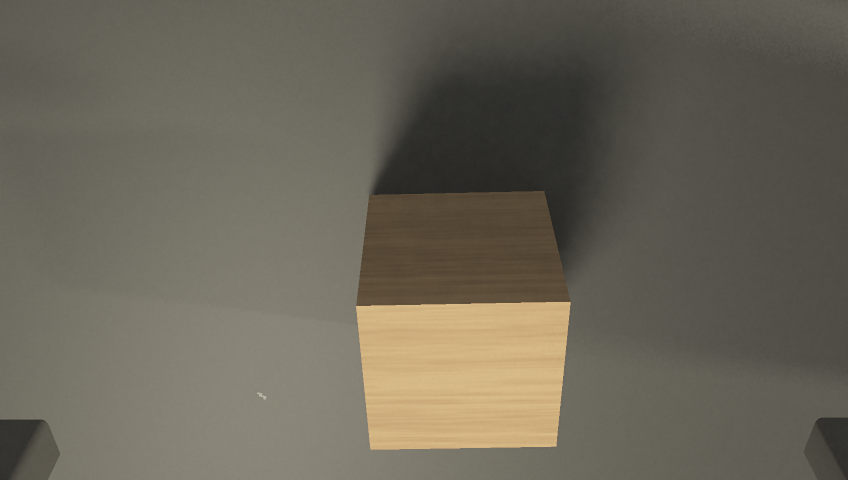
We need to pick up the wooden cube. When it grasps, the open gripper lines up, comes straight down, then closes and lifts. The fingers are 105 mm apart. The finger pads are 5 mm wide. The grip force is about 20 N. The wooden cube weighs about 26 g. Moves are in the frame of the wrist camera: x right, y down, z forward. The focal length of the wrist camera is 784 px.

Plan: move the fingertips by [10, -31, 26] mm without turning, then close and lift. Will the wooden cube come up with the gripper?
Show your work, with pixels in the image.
Open fingertips: [185, 218] and [793, 215]
Their height above the table: 22 mm
Way in: clear.
Between the pads: nothing. They close 5 mm to the side of it.
Answer: No

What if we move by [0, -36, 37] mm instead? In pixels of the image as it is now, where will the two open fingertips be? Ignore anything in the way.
[149, 193] and [711, 191]

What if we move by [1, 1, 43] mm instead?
[163, 387] and [703, 386]
